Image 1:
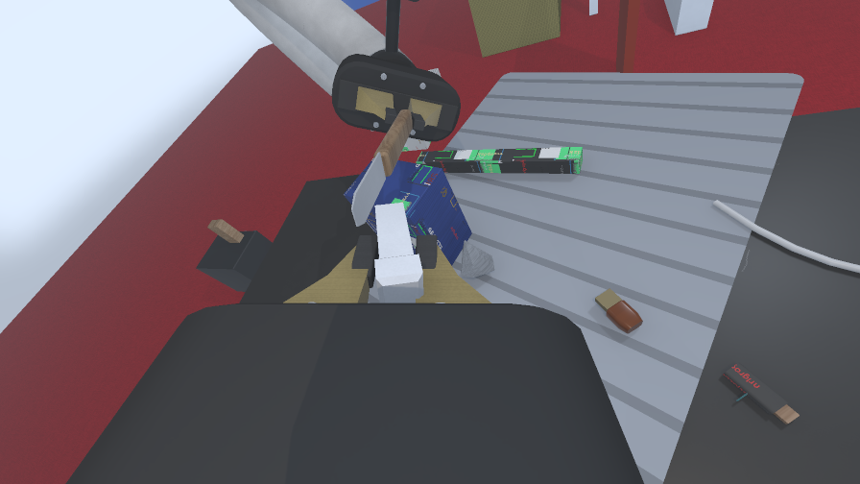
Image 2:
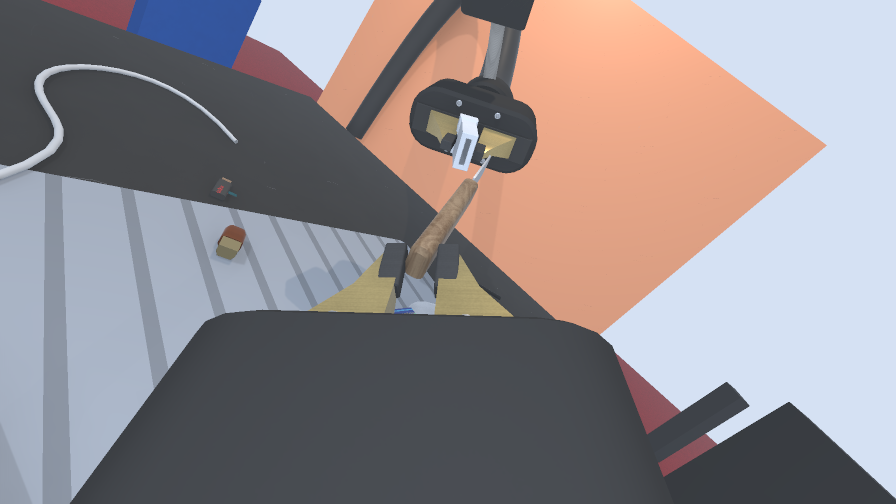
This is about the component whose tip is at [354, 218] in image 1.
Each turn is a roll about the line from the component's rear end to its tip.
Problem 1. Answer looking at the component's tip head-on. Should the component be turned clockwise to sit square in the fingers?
yes
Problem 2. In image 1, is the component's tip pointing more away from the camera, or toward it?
toward
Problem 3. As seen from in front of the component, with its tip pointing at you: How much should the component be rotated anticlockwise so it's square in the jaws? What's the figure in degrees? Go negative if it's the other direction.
-22.1
